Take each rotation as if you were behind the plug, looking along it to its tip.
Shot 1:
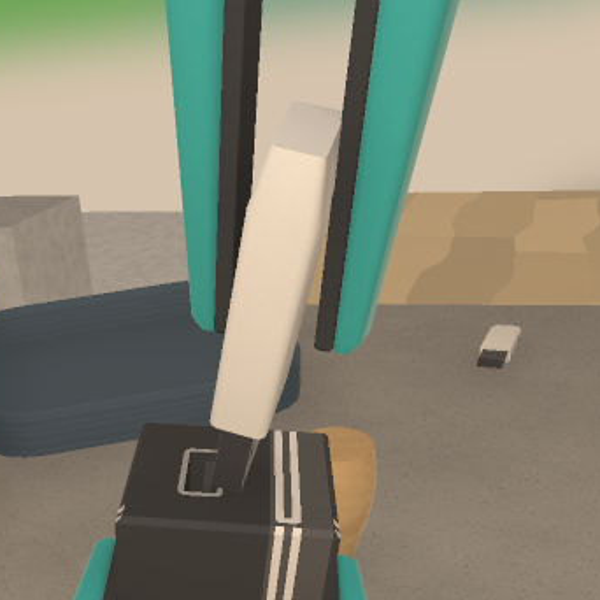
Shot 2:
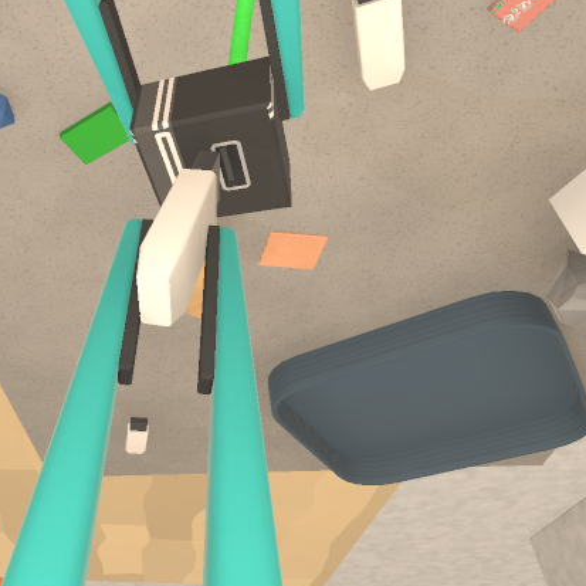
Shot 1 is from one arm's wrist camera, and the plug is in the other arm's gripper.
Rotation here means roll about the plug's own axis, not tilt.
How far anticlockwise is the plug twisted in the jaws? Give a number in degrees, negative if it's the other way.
7
